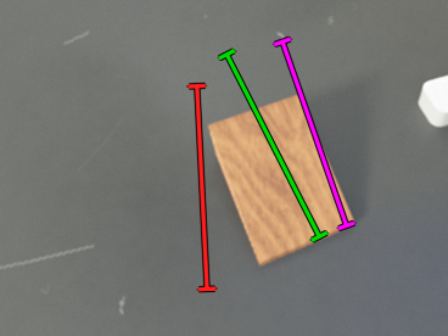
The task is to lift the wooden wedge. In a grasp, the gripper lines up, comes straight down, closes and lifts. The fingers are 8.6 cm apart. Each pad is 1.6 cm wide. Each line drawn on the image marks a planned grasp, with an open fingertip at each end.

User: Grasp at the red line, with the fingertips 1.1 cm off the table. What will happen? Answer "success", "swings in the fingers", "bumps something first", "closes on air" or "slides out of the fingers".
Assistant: slides out of the fingers
